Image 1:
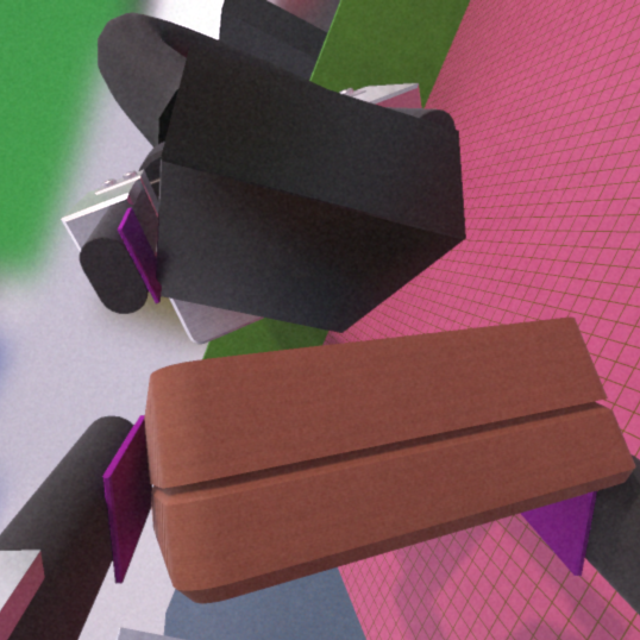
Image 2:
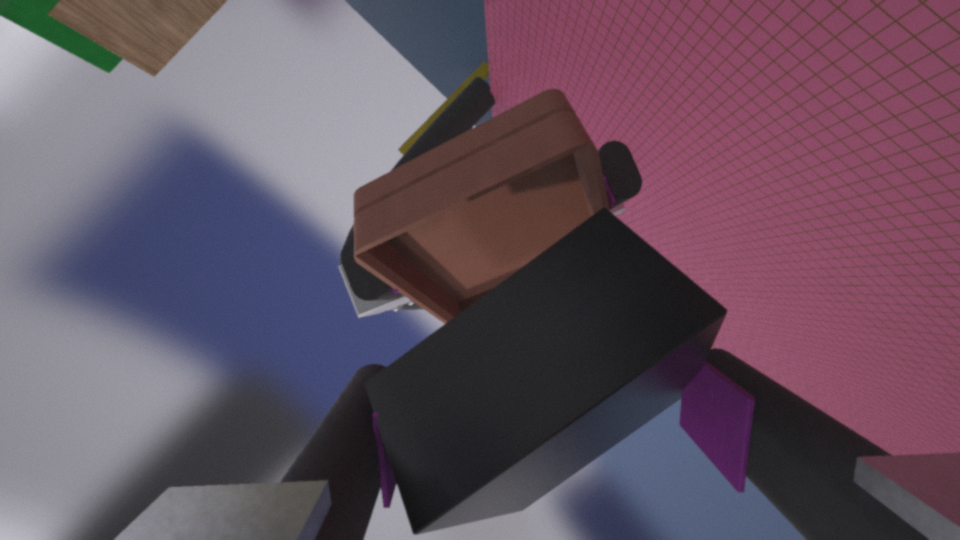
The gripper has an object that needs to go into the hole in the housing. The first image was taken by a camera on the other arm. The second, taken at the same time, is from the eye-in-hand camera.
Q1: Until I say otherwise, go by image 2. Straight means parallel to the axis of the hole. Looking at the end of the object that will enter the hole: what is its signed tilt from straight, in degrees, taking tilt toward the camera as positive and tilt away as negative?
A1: -4°
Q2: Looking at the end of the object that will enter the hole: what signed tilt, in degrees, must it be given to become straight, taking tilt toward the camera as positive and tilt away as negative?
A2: 4°
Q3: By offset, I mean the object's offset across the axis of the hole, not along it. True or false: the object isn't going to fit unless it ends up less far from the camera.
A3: False
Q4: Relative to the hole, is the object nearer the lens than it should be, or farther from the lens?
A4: Nearer
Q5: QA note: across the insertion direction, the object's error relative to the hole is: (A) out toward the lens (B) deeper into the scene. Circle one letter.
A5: A
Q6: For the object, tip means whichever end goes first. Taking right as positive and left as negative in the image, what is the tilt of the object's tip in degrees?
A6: -17°
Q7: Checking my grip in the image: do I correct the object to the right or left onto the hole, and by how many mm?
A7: Right, 1.3 mm
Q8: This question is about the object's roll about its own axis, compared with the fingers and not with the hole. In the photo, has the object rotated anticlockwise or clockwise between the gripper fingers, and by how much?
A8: It has rotated 23° anticlockwise between the fingers.
